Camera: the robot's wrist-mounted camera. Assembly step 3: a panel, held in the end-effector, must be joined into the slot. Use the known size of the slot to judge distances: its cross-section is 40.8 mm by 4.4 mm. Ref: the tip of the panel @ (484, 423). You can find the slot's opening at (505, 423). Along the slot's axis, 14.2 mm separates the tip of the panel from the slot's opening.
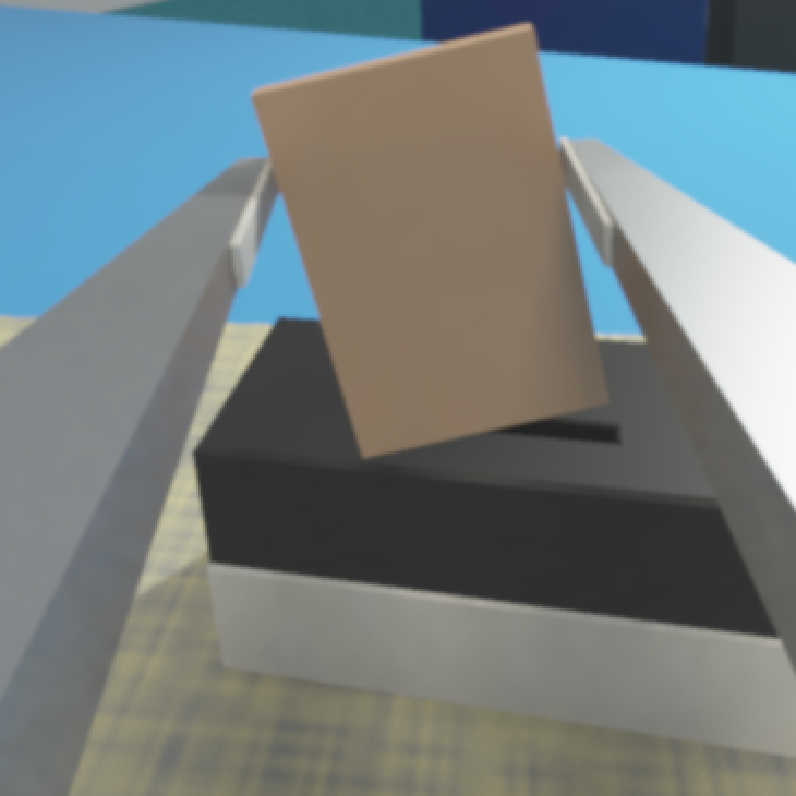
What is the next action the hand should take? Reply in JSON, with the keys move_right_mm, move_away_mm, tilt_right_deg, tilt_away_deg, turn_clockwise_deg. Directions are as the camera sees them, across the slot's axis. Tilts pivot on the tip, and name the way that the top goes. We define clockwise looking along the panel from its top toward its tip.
{"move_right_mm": 3.7, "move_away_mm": 16.6, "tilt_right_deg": 11, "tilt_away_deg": -1, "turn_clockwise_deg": 12}
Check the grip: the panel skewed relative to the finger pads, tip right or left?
Right
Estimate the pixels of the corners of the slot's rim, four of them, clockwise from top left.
(402, 405), (616, 424), (618, 442), (397, 421)
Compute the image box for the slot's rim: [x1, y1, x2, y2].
[397, 405, 618, 442]
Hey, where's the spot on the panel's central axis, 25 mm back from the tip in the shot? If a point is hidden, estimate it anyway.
(450, 289)
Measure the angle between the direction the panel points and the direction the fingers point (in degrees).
93
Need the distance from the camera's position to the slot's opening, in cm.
15.4 cm
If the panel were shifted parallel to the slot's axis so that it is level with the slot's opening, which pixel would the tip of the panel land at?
(486, 493)
